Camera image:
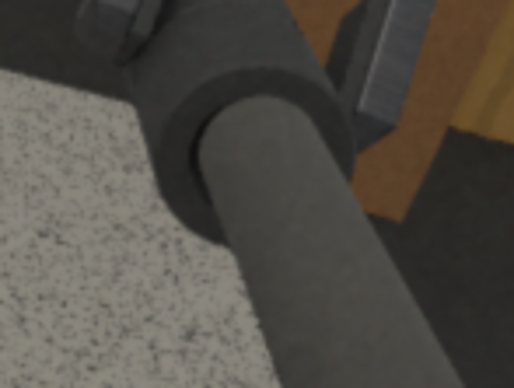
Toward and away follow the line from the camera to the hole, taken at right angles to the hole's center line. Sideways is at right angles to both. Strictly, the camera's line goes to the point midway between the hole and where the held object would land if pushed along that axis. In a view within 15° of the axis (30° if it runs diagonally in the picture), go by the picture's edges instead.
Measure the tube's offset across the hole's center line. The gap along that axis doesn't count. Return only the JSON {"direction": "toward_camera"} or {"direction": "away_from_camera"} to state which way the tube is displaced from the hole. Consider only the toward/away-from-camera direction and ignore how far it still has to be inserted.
{"direction": "toward_camera"}

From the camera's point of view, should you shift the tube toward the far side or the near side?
The far side

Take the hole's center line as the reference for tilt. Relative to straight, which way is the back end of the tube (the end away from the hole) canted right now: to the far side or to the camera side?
Camera side

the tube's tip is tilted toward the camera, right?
no

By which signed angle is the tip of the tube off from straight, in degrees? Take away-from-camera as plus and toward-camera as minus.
+2°
